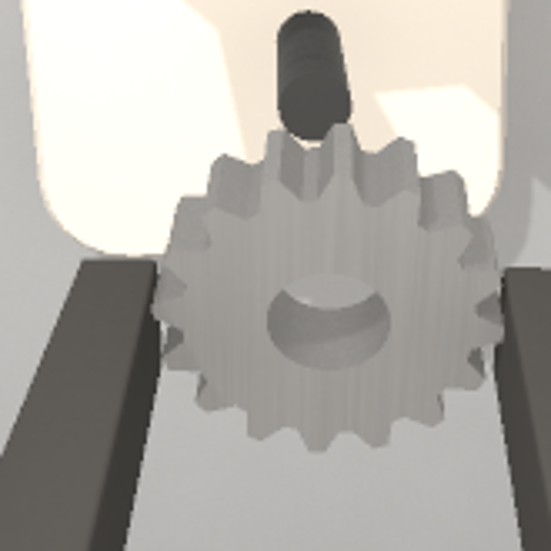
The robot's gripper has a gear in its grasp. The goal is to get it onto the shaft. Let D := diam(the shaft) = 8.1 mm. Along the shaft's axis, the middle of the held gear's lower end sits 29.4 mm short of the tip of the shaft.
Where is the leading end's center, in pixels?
[329, 263]
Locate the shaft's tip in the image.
[315, 107]
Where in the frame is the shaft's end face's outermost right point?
[352, 103]
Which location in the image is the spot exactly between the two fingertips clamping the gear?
[328, 317]
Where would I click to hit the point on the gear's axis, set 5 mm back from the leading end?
[329, 302]
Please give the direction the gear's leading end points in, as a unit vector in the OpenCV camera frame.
[0.01, -0.42, 0.91]
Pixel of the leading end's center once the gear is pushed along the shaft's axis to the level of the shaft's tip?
[315, 122]
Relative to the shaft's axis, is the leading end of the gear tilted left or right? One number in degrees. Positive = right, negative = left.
4
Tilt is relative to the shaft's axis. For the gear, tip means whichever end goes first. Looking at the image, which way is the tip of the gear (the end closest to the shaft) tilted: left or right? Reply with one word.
right
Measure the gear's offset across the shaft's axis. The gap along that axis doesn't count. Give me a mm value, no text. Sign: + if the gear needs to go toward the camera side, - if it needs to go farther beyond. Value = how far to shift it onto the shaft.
2
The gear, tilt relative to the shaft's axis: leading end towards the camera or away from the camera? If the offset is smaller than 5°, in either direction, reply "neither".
Towards
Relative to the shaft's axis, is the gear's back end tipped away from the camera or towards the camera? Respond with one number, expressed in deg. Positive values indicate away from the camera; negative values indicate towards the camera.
8
